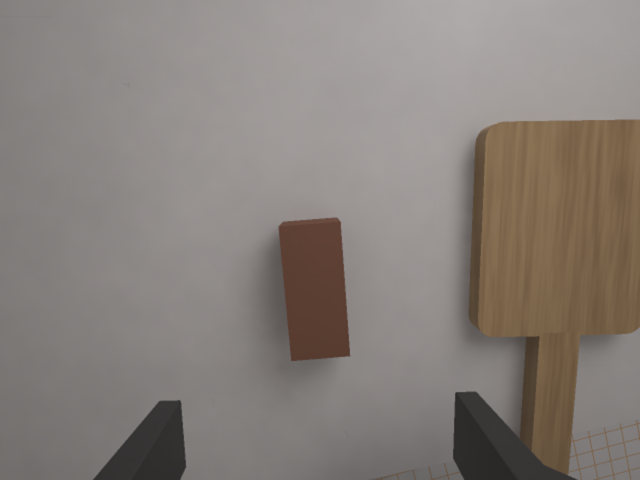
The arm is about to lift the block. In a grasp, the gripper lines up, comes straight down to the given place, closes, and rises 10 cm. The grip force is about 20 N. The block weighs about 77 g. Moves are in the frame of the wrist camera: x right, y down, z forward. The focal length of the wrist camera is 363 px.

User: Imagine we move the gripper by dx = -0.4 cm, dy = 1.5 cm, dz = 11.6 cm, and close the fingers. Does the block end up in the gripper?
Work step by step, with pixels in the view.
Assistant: Open fingertips: (247, 359) and (379, 355)
Their height above the table: 1.7 cm
Way in: clear.
The fingers overlap it by 1.4 cm from their tips.
Width at the pads: 3.4 cm
Once gripped, the pads press on it head-on.
Weight: about 77 g
Center of mass: (315, 285), 3.8 cm horizontally from the middle of where it's gripped
The pads can hold that.
Answer: Yes

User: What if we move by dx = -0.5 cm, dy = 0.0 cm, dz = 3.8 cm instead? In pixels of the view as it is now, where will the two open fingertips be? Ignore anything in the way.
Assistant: (206, 384) and (407, 378)

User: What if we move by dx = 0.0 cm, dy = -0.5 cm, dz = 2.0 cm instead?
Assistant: (205, 390) and (434, 383)
